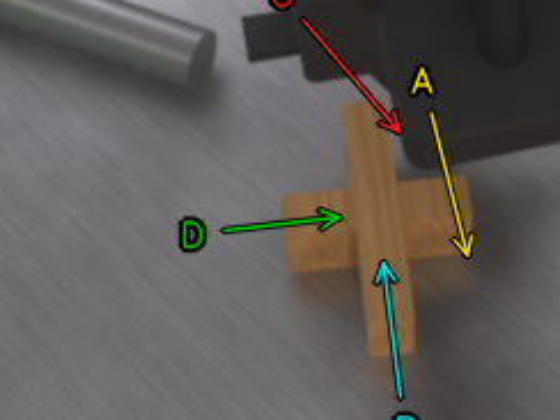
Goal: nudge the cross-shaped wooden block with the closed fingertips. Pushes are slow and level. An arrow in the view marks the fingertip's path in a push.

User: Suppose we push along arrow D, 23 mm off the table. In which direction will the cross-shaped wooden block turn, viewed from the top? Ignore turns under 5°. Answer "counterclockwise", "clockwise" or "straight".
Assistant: straight

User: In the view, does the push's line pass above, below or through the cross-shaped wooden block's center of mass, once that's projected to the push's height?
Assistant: Through it

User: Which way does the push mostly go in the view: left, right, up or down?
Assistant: right
